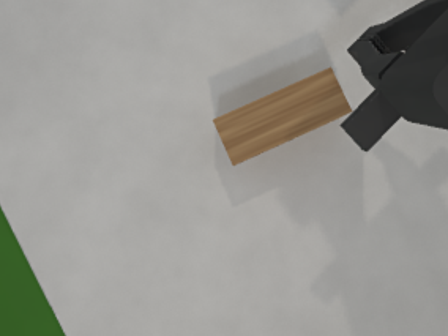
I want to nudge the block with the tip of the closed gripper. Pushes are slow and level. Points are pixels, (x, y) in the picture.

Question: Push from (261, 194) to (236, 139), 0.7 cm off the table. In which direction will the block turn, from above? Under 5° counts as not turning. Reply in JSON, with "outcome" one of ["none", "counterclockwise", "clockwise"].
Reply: {"outcome": "clockwise"}

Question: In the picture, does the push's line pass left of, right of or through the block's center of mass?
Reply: Left of it

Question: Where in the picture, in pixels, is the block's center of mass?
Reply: (279, 119)

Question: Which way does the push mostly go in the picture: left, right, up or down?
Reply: up
